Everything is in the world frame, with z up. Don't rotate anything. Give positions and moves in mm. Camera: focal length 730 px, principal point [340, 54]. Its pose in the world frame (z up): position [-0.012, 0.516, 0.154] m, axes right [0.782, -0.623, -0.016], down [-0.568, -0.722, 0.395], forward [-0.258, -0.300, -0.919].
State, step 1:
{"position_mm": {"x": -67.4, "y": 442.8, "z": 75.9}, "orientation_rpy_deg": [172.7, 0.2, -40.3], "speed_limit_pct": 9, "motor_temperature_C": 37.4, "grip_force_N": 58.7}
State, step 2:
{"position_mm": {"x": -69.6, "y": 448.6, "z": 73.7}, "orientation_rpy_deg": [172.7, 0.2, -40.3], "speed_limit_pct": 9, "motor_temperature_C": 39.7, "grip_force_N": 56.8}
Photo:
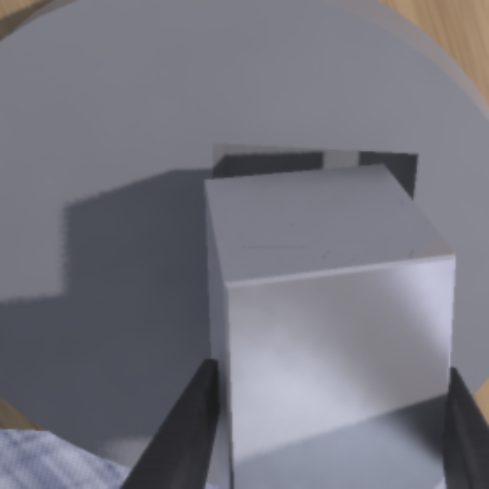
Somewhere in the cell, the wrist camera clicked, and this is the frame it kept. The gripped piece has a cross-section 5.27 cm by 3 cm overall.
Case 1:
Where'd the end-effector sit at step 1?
{"x": -67.4, "y": 442.8, "z": 75.9}
